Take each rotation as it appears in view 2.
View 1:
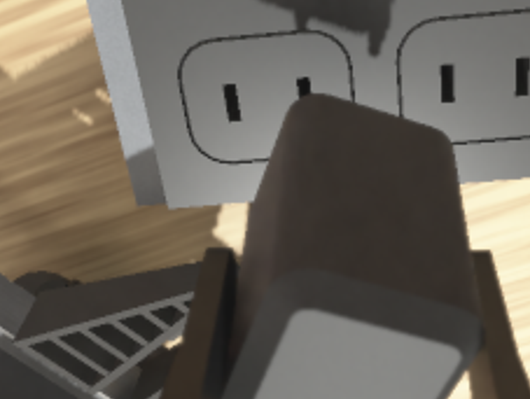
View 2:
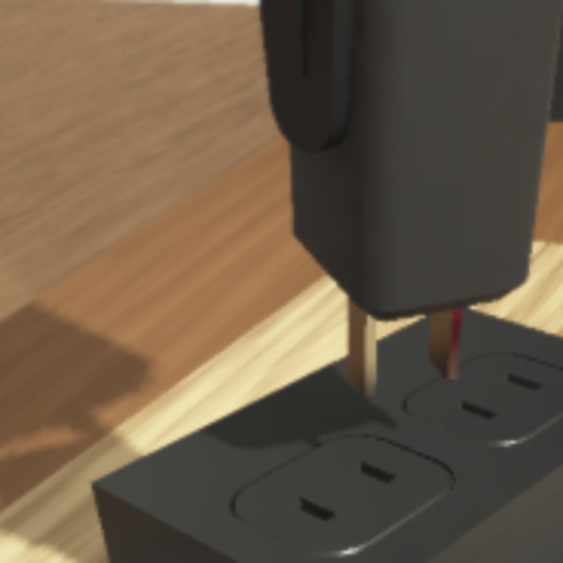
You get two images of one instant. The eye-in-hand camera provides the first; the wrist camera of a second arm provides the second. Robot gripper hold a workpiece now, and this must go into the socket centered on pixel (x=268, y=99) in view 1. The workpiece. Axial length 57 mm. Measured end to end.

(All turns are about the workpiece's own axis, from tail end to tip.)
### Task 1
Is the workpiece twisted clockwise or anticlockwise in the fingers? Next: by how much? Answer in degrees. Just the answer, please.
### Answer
20 degrees clockwise
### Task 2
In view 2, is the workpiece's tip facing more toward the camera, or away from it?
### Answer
away
